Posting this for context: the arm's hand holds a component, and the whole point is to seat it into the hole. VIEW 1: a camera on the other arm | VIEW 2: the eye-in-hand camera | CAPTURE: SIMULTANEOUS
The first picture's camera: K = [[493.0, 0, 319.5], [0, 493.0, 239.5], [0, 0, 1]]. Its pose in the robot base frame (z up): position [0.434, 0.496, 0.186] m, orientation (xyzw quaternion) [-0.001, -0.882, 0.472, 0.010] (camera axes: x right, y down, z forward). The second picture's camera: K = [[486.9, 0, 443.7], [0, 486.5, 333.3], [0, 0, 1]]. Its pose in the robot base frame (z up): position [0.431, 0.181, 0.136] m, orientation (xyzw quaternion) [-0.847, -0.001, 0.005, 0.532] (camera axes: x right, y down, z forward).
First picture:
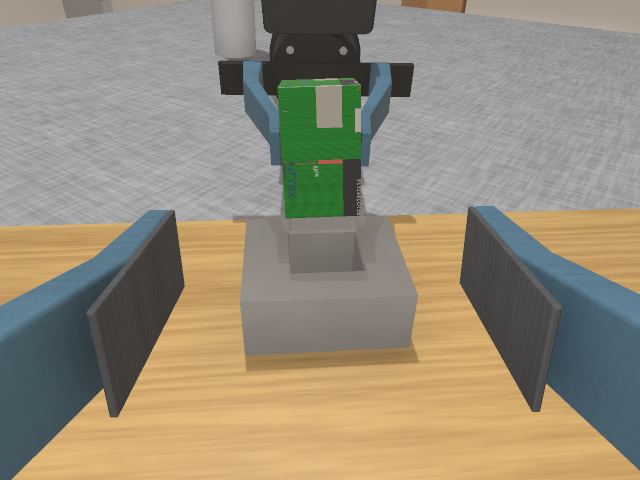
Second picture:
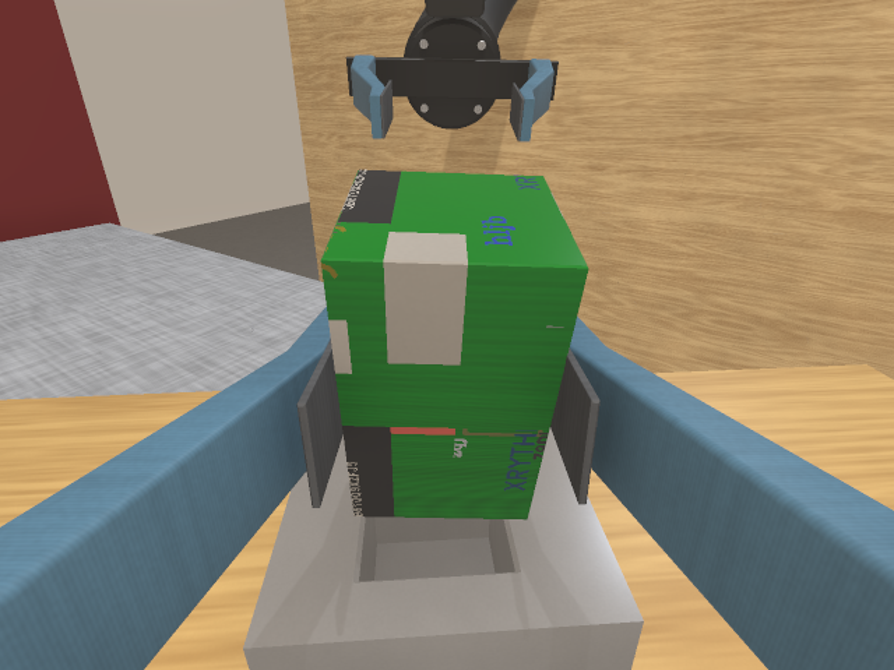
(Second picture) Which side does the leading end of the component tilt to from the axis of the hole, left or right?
Left
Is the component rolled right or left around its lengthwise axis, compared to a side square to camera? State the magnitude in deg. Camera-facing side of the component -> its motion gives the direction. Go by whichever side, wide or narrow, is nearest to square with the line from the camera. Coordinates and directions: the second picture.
Right, 2°
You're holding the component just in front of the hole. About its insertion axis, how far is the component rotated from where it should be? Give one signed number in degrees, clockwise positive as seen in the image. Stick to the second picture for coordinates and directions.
+3°
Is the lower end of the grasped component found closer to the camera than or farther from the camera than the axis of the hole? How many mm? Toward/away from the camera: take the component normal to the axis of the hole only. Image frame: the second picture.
Closer, 4.5 mm
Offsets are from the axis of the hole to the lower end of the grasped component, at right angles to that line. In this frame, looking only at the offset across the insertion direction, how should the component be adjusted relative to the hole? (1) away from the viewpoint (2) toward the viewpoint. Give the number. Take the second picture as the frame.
1
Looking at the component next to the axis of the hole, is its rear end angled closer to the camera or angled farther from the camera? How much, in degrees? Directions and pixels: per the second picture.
Closer, 11°
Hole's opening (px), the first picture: (325, 249)
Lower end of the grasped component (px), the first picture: (322, 205)
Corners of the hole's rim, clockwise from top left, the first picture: (289, 232), (354, 230), (365, 269), (291, 272)
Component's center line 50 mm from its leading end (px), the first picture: (319, 105)
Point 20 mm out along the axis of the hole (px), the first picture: (326, 217)
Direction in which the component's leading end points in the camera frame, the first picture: [0.03, 0.92, 0.38]
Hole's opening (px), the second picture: (434, 513)
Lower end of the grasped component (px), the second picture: (441, 450)
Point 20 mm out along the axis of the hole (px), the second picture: (432, 454)
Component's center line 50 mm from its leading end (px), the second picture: (450, 266)
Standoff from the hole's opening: 25.0 mm
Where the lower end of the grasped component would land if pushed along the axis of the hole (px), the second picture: (442, 526)
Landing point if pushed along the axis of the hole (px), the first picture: (321, 245)
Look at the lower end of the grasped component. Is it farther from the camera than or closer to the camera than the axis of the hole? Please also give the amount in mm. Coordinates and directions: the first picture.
Farther, 4.3 mm
